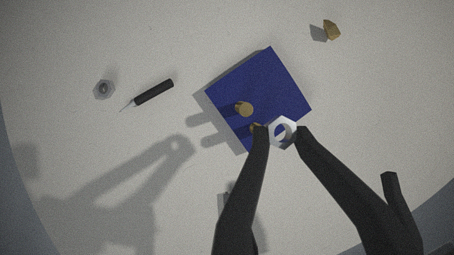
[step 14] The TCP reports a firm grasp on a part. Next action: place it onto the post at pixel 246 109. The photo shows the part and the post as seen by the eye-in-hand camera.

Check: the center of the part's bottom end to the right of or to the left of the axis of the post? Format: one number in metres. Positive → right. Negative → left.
0.017
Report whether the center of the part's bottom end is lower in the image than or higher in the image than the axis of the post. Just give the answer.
Lower
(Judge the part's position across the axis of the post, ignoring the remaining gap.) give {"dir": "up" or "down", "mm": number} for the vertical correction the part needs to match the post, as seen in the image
{"dir": "up", "mm": 13}
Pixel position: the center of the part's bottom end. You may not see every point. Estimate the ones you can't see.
(277, 132)
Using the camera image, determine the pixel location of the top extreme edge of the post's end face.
(246, 102)
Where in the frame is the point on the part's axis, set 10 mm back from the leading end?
(283, 132)
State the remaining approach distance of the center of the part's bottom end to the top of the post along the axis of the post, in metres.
Hard to tell when looking along the axis: about 0.028 to 0.046 m. A look from the side would help.
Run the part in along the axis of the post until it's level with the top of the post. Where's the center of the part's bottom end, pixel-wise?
(266, 125)
